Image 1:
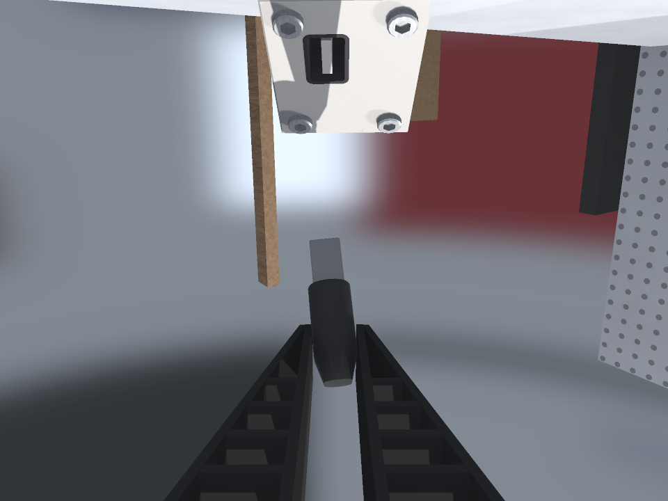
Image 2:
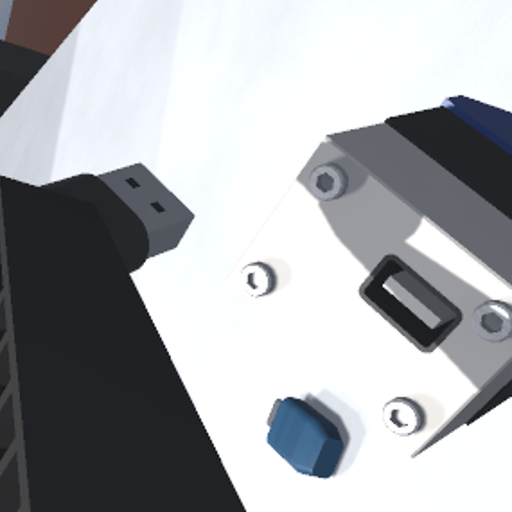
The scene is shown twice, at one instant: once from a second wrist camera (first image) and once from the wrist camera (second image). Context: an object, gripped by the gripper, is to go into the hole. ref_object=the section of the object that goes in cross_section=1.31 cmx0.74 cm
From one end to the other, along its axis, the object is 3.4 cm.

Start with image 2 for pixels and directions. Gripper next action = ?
Swing the object's back end 3 deg toward the top of the picture and 5 deg toward the viewer, pivoting on its tip. Shift the object 28 mm toward the bottom of the picture and 15 mm toward the viewer. Then push it straight in.
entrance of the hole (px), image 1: [326, 60]
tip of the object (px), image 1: [324, 248]
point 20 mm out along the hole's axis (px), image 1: [326, 136]
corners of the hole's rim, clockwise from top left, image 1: [306, 37], [344, 37], [344, 80], [310, 81]
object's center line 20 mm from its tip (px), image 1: [332, 325]
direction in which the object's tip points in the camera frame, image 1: [-0.10, -0.92, 0.38]
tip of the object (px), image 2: [158, 204]
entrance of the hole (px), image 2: [408, 303]
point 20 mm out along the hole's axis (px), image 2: [345, 332]
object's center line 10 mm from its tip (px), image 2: [114, 219]
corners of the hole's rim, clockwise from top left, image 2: [390, 257], [458, 315], [426, 349], [362, 292]
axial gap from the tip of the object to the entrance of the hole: 32 mm
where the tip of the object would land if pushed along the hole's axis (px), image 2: [272, 176]
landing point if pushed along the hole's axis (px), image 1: [325, 141]
